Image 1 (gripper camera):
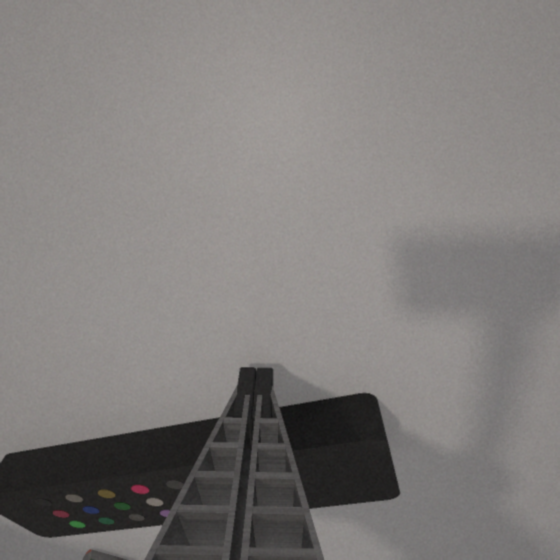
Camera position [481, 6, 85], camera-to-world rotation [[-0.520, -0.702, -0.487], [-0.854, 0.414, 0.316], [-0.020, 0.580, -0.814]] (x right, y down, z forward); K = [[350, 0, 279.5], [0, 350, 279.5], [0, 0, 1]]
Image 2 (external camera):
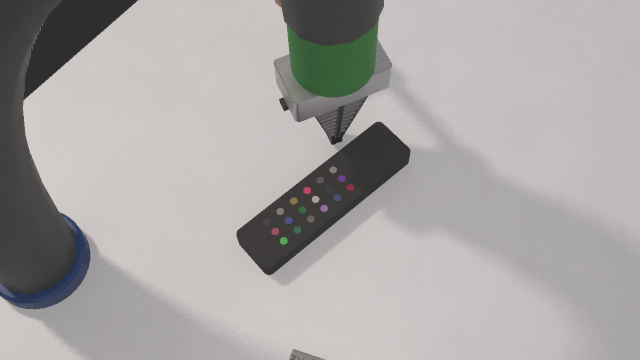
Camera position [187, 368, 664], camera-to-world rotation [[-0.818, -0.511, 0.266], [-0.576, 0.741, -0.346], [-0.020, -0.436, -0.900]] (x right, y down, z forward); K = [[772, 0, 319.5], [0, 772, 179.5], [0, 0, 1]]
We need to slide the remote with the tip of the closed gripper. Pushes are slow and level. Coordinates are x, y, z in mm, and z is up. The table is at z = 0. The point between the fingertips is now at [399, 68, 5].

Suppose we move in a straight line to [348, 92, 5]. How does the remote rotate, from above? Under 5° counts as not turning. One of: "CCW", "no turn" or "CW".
CW
